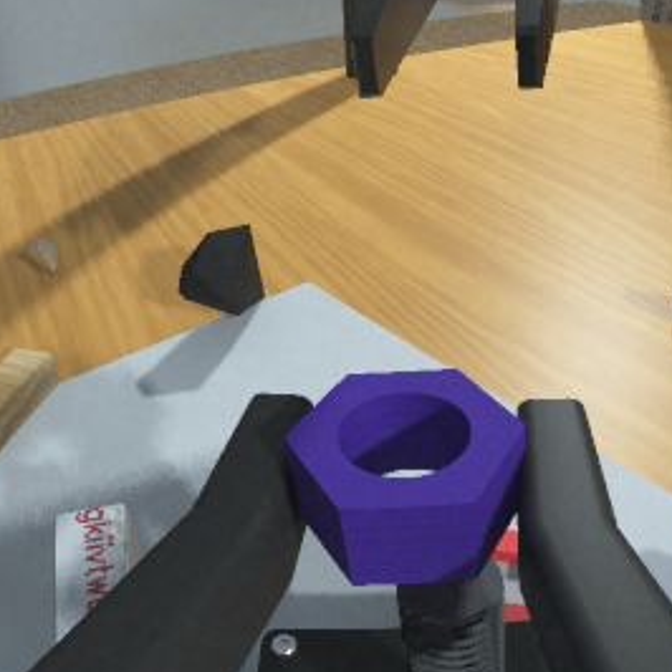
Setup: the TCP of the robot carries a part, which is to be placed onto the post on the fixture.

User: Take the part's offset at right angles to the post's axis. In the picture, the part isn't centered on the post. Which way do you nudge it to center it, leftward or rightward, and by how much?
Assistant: Rightward, 4 mm
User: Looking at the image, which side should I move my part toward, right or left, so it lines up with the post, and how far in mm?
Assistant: Right, 4 mm
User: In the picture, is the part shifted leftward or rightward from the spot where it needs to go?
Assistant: It's shifted leftward.
